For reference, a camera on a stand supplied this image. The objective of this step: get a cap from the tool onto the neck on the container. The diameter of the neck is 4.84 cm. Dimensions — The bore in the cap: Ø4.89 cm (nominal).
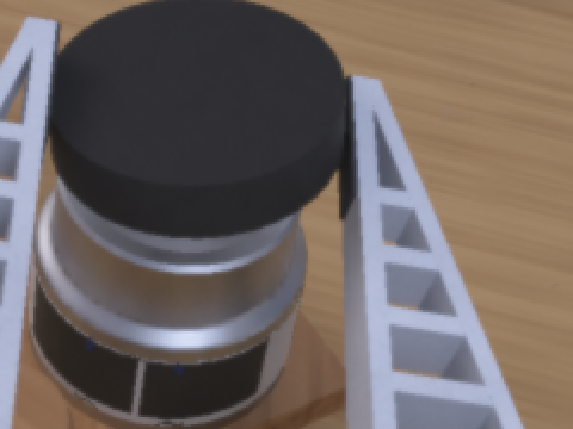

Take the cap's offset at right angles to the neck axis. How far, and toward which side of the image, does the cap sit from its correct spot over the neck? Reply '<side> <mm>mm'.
right 2mm

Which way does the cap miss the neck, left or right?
right

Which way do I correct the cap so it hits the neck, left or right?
left

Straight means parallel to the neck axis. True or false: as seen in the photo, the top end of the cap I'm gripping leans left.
True

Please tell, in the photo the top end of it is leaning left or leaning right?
left

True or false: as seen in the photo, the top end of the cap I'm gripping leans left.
True

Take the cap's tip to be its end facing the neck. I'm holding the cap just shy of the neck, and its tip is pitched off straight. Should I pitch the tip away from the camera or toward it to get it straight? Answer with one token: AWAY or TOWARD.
AWAY

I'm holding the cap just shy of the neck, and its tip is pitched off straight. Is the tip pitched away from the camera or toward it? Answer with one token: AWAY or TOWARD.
TOWARD

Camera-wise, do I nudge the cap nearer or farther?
farther

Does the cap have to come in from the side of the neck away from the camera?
No

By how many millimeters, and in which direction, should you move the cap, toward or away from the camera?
13 mm away from the camera
